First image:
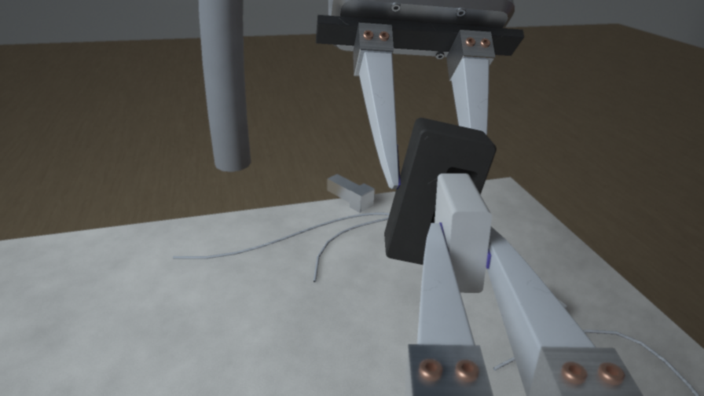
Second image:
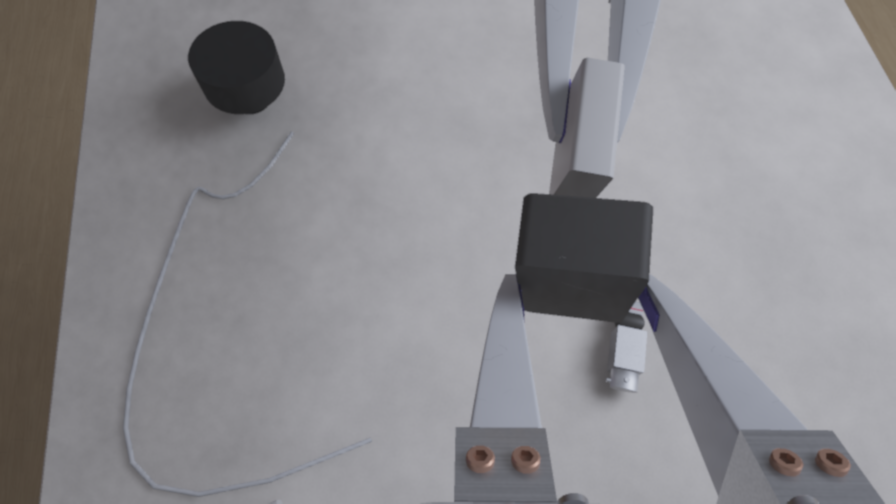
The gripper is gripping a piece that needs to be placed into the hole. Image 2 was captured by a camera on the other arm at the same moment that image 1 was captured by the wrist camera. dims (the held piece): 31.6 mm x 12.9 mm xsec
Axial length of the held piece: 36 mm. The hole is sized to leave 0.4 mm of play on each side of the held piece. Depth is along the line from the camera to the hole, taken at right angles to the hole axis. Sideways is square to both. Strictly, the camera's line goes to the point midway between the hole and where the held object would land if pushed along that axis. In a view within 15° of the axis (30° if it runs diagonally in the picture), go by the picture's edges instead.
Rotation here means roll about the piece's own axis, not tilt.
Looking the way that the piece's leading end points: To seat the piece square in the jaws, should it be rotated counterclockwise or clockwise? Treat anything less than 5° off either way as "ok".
ok

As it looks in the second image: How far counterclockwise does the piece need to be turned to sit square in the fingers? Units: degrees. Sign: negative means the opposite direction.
0
